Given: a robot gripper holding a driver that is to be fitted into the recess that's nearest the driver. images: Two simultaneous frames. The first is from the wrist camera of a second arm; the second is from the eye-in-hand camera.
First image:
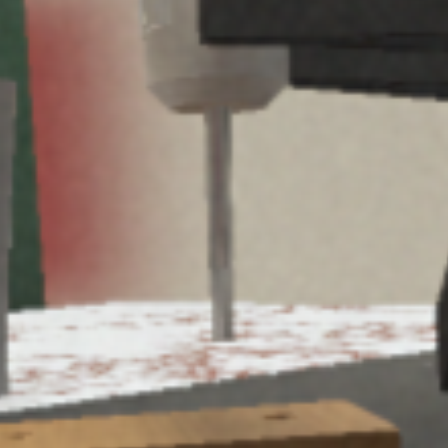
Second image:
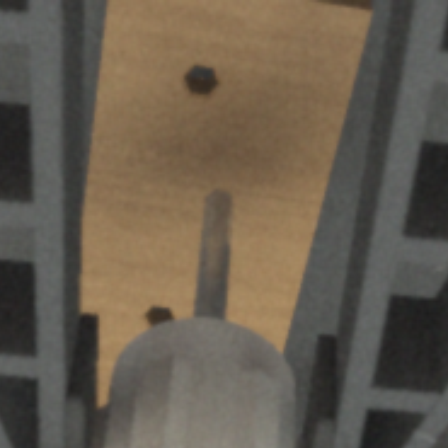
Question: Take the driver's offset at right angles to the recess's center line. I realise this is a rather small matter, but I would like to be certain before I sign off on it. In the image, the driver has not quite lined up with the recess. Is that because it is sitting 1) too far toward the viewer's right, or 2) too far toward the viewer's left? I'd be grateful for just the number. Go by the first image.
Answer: 2
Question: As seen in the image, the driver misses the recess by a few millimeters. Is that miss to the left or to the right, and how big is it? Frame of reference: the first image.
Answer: To the left, 7.4 mm
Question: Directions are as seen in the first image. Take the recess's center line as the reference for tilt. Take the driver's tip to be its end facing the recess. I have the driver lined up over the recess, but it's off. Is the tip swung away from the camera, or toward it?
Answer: Toward the camera.
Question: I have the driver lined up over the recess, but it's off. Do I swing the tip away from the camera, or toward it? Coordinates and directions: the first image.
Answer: Away from the camera.
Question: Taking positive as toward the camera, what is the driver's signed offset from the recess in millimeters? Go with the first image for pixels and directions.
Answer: +5.2 mm
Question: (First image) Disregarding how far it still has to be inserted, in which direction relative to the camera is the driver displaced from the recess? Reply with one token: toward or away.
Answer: toward
